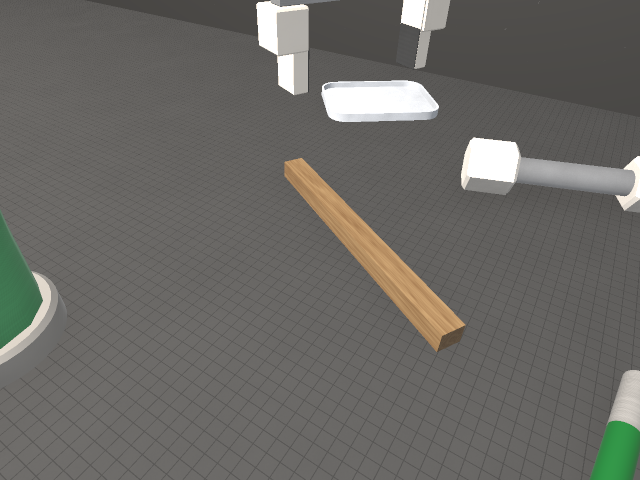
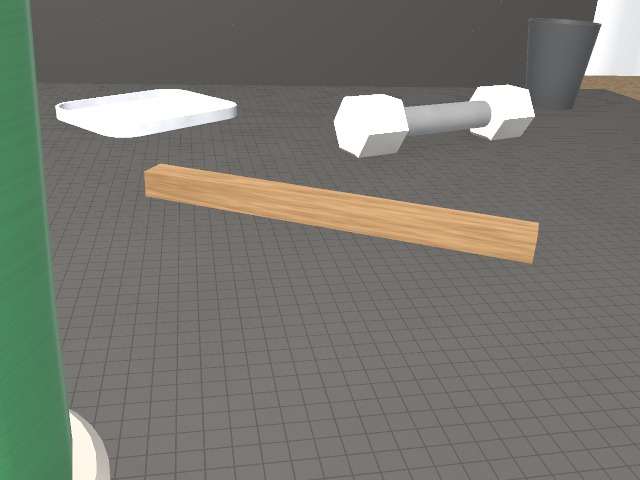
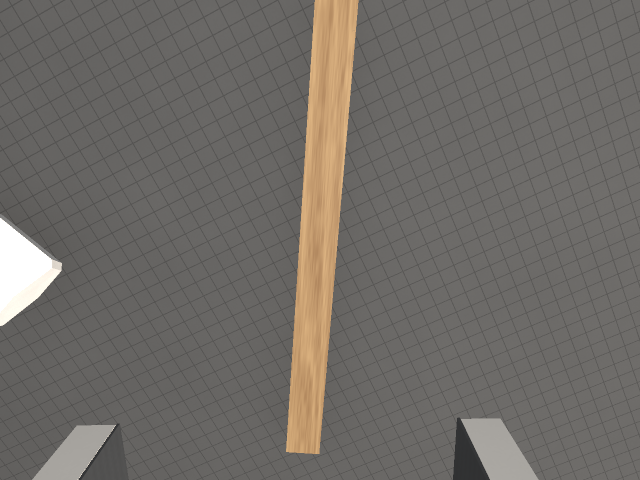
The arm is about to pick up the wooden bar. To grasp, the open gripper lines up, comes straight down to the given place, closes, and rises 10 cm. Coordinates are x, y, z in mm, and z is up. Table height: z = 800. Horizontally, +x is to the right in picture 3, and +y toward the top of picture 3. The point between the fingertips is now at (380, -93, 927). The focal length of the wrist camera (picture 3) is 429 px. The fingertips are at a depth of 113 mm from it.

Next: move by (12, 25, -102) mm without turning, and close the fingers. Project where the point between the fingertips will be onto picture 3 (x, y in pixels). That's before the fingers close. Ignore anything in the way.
(328, 252)

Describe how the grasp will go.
The fingers miss it, and close on air.

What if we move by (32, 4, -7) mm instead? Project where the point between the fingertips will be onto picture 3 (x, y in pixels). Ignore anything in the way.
(406, 419)

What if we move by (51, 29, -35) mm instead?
(452, 297)

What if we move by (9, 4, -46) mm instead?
(322, 351)
